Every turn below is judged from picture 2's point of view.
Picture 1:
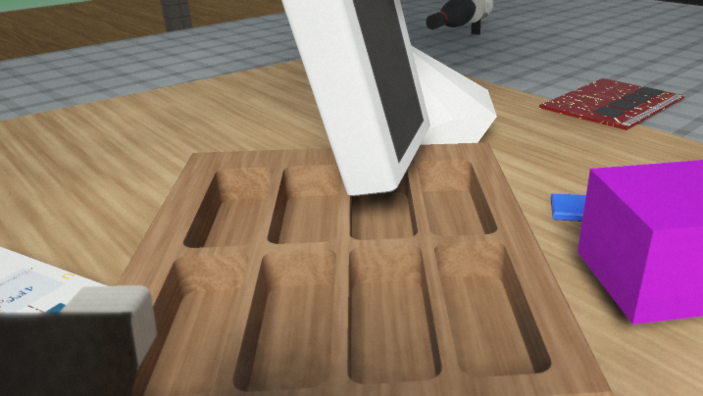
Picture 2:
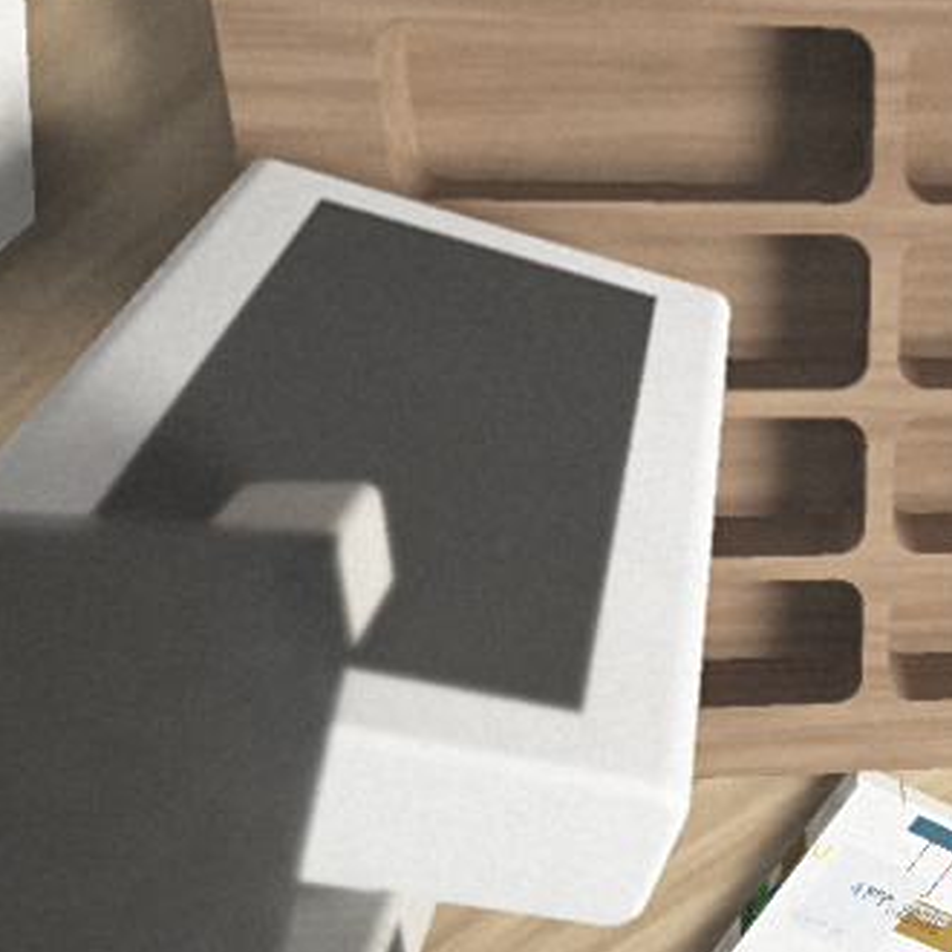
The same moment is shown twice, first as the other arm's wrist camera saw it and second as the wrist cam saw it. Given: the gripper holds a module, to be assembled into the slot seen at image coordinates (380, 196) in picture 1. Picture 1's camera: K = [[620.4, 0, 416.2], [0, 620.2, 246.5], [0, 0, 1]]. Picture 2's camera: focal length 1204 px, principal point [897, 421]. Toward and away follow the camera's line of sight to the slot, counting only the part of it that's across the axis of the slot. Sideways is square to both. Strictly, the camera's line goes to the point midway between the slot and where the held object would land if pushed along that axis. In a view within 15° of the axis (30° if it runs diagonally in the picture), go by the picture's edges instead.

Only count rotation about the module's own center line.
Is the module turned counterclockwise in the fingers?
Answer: no
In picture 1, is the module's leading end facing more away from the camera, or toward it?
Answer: away
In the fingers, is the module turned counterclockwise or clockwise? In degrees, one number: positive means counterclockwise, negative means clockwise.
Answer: -18.8
